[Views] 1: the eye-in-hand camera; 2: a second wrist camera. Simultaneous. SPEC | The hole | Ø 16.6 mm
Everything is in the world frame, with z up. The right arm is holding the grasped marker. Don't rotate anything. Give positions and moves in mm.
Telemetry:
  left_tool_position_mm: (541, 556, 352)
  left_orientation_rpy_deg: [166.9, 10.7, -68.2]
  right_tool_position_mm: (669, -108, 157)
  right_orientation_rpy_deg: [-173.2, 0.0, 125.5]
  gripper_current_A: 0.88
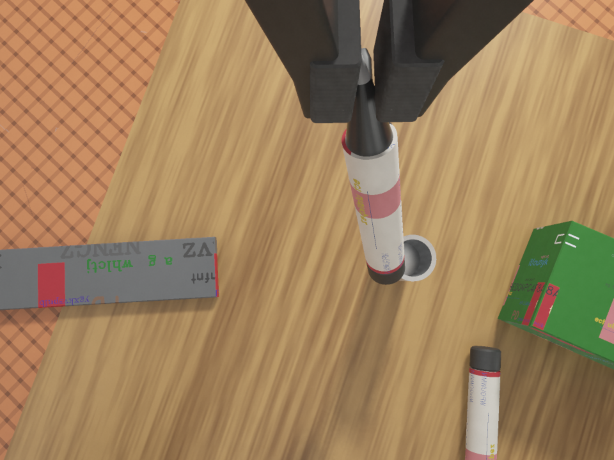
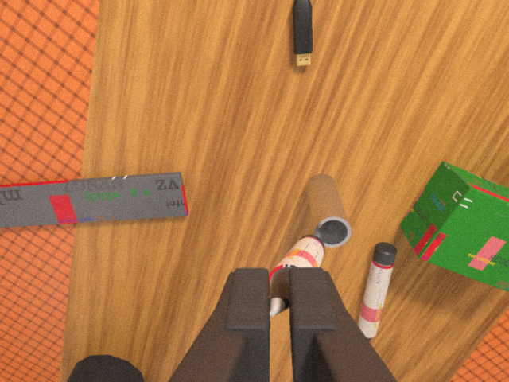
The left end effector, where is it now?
(541, 556, 352)
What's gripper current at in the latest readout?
0.88 A
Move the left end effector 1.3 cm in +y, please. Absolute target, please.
(541, 569, 352)
